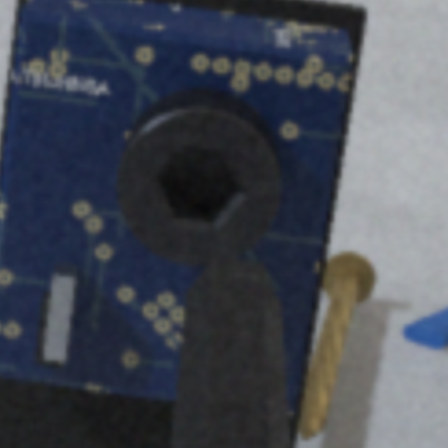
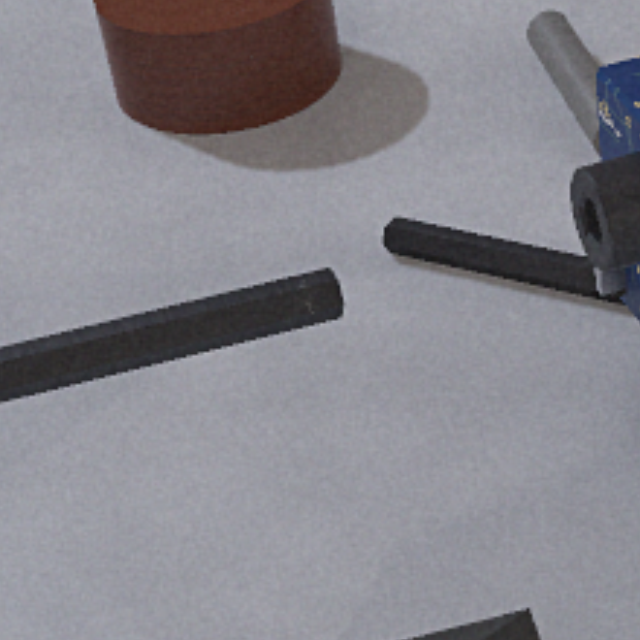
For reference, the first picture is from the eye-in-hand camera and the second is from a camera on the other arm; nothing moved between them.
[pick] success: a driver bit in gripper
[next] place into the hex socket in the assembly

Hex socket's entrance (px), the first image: (198, 188)
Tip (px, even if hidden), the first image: (233, 297)
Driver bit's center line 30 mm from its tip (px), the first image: (231, 421)
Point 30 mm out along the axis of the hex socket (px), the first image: (189, 277)
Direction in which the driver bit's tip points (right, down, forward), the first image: [-0.03, -0.27, 0.96]
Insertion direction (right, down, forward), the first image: [-0.03, -0.30, 0.95]
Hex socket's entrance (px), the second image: (589, 221)
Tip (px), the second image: (337, 292)
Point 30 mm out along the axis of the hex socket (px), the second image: (403, 273)
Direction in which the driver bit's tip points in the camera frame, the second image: [0.94, -0.26, 0.23]
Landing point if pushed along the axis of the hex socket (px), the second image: (598, 219)
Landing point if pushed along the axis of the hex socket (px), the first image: (236, 171)

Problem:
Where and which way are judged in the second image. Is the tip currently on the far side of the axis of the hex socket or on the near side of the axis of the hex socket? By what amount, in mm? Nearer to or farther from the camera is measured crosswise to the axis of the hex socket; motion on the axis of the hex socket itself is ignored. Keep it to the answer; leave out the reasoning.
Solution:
Near side, 4.2 mm

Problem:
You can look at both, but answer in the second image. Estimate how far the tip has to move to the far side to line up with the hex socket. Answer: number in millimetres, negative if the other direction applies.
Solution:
+4.2

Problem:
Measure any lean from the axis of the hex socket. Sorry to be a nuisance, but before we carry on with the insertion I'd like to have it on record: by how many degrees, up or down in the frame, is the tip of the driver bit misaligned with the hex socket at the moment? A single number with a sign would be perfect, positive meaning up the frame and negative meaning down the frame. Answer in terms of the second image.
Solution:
-2°

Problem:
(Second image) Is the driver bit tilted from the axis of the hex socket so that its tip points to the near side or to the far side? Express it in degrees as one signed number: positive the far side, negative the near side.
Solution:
+1
